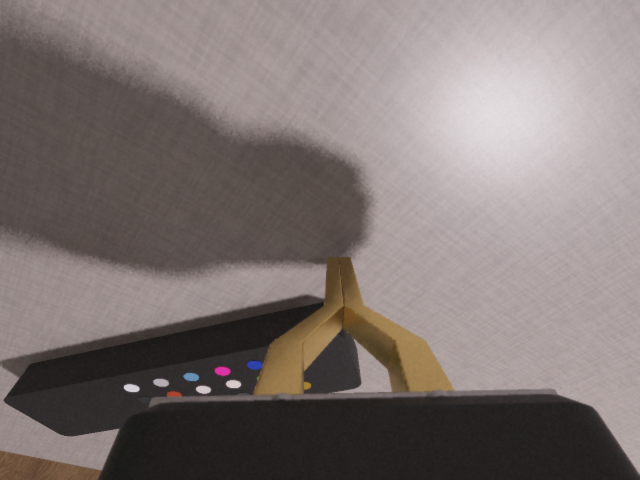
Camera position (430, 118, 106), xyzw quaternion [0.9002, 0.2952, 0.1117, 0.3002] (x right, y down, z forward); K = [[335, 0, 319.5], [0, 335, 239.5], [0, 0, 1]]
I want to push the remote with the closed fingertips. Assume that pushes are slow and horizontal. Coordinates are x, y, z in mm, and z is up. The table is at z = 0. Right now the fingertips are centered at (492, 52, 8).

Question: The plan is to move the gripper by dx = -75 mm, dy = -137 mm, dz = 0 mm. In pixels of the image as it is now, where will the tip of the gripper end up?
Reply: (53, 369)

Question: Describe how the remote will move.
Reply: It slides along with almost no turn.

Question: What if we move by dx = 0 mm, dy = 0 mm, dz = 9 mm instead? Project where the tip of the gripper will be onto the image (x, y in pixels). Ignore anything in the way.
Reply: (340, 285)
